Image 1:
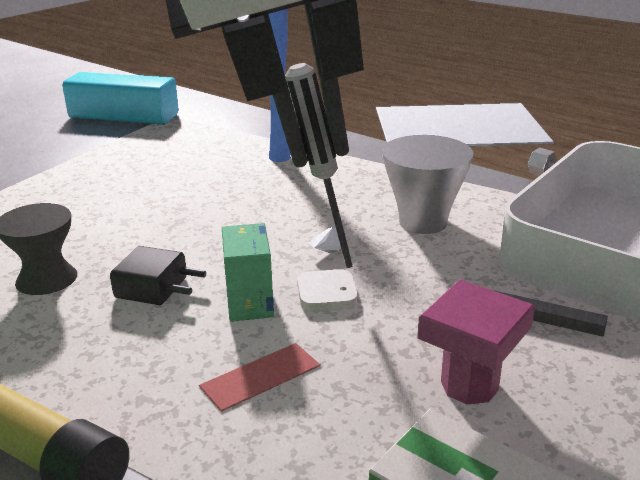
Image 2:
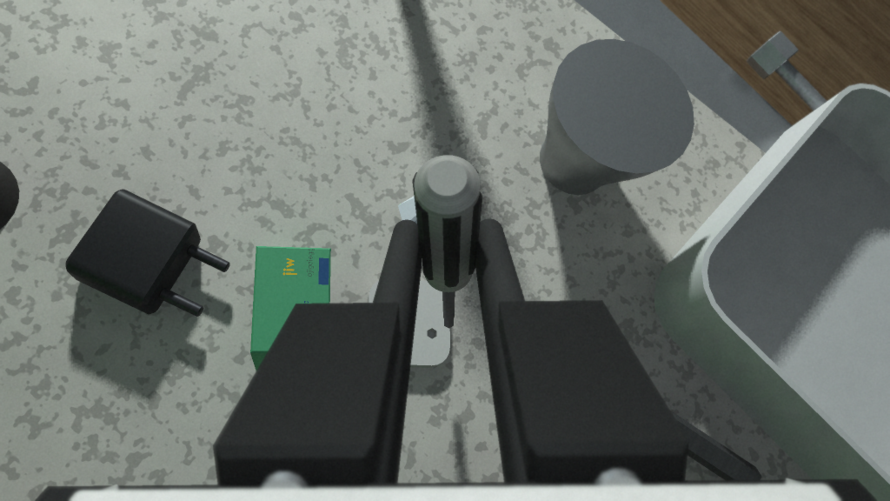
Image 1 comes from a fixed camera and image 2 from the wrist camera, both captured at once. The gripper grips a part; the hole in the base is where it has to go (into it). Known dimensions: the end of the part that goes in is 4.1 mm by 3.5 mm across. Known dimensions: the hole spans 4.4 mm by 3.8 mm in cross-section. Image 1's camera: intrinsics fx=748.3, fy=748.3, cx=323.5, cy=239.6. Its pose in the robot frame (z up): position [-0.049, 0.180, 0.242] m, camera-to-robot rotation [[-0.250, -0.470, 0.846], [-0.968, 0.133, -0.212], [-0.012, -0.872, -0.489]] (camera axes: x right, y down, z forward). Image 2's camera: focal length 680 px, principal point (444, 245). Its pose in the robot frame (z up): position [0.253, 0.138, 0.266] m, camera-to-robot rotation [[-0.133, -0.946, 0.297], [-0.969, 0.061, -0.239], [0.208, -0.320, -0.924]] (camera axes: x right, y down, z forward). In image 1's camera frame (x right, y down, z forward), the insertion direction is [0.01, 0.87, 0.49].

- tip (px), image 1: (349, 266)
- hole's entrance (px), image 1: (343, 288)
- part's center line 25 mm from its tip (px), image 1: (339, 228)
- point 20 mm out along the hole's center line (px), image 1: (343, 258)
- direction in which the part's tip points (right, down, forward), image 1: [0.23, 0.86, 0.46]
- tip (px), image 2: (448, 323)
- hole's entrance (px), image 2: (432, 333)
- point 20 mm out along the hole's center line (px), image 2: (442, 322)
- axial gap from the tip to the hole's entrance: 13.8 mm
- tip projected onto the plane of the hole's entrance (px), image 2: (441, 330)
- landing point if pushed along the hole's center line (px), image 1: (349, 287)
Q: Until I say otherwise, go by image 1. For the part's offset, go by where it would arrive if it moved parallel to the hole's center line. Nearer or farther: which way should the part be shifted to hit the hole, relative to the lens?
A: Nearer
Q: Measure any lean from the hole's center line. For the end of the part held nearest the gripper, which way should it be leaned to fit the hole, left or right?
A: right
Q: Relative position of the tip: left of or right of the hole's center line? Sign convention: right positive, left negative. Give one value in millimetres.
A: 3.6
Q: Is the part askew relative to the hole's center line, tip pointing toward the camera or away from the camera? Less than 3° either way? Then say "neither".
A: neither
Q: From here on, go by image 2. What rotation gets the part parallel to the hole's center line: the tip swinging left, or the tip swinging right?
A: left
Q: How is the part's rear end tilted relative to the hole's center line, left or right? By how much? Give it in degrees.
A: 13° left
